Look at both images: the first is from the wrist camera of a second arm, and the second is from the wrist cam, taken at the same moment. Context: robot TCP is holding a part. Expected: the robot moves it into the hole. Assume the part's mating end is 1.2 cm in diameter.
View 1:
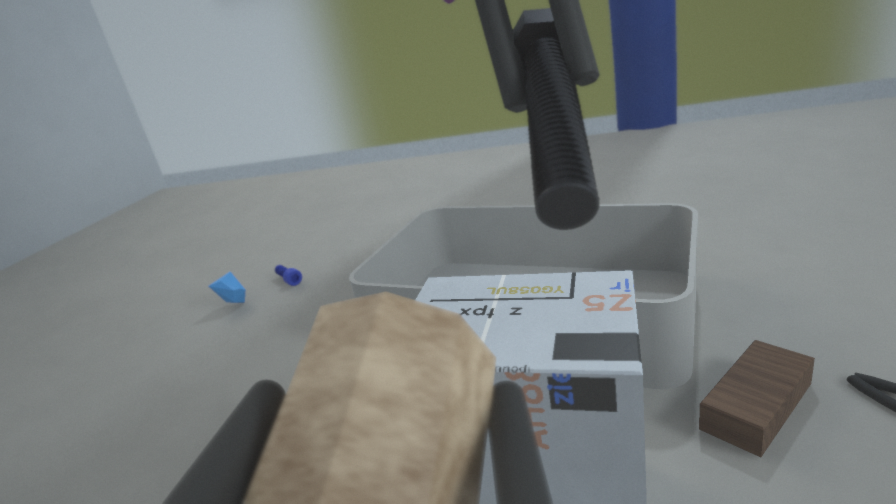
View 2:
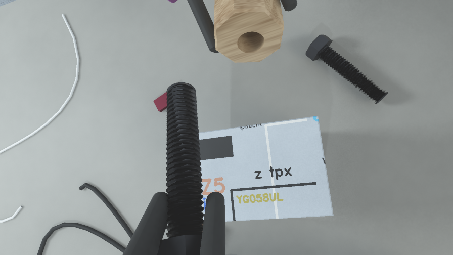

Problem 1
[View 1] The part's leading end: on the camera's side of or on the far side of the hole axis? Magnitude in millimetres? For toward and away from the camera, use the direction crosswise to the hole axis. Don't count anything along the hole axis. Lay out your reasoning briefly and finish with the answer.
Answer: View 1: tip at (567,208), hole at (403,350)
View 2: tip at (181,91), hole at (250,42)
Let g be the gap along the axis, d the offset away from view 1's camera, and s the offset to the right in view 1
s ≈ 25.3 mm
In view 1 it looks 31.7 mm out along the axis: 0.88 g - 0.47 d + 0.07 s = 31.7
In view 2 it looks 15.9 mm out along the axis: 0.68 g + 0.67 d + 0.32 s = 15.9
Solving: g = 26.1 mm, d = -14.8 mm
Answer: camera's side, 14.8 mm

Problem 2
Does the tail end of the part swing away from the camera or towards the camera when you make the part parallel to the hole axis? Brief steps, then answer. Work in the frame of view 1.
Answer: Tip at (567,208)
50 mm back along its center line: (548,71)
If it were straight, that would be at (570,65)
The difference has a component of 7.8 px away from the camera
At about 3.79 px/mm, that's 7.8 / 3.79 = 2.1 mm
Its tail end leans asin(2.1 / 50) = 2° that way, so its tip points towards the camera
Answer: towards

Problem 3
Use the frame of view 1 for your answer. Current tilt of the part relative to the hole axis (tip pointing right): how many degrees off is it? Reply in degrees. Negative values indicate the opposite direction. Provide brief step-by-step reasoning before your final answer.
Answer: Tip at (567,208)
50 mm back along its center line: (548,71)
If it were straight, that would be at (570,65)
The difference has a component of 21.3 px left
At about 4.12 px/mm, that's 21.3 / 4.12 = 5.2 mm
Its tail end leans asin(5.2 / 50) = 6° that way, so its tip points right
Answer: 6
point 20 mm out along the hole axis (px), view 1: (424,264)
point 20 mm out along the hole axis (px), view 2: (253,77)
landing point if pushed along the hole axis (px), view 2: (186,45)
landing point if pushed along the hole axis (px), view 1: (564,328)

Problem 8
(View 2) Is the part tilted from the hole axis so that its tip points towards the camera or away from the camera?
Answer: away
